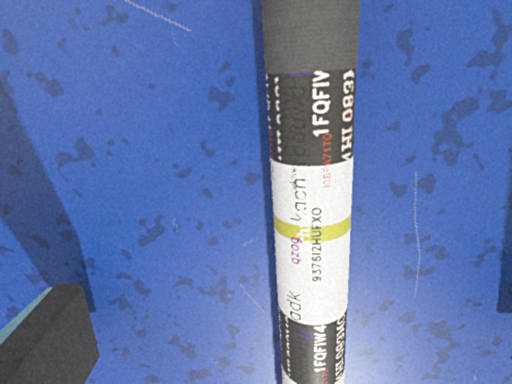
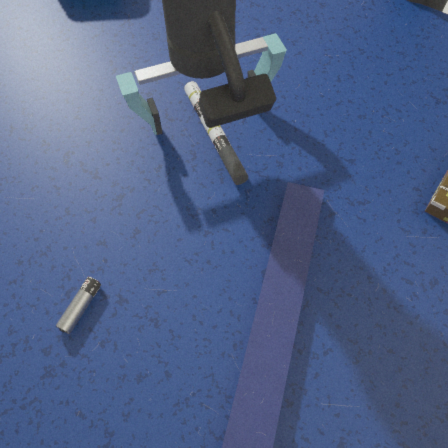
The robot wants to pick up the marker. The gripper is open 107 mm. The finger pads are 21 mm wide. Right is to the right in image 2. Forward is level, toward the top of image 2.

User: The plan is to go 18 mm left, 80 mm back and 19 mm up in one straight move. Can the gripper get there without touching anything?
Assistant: Yes.
